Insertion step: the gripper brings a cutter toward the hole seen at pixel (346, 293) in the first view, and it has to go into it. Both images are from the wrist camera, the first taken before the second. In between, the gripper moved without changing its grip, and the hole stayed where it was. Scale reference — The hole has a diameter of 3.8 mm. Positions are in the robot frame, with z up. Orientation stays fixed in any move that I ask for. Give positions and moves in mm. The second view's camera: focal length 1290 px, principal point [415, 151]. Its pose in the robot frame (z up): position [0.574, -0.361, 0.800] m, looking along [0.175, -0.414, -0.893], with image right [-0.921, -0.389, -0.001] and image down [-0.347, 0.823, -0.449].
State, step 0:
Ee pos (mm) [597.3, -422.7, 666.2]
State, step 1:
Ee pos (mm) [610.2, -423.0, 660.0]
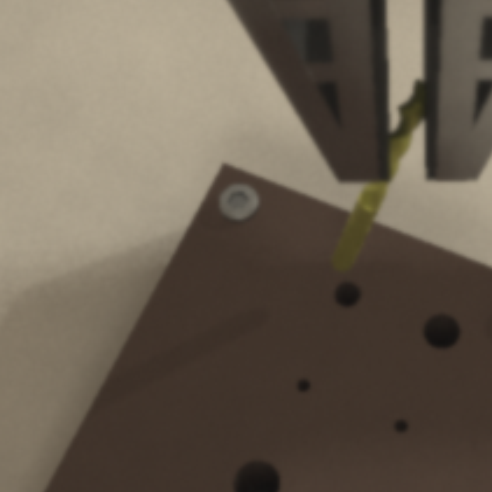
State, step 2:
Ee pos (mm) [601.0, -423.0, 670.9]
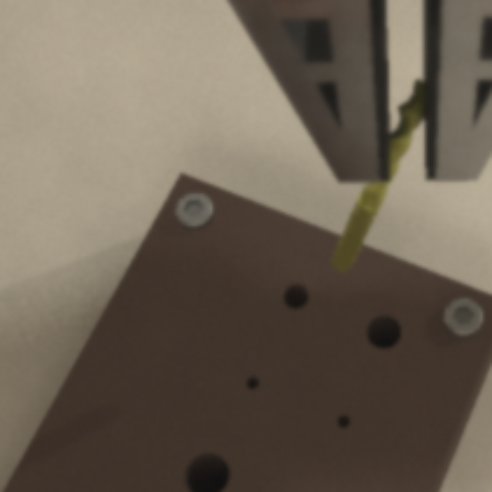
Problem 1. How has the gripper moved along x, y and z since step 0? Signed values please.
[3.7, -0.3, 4.7]
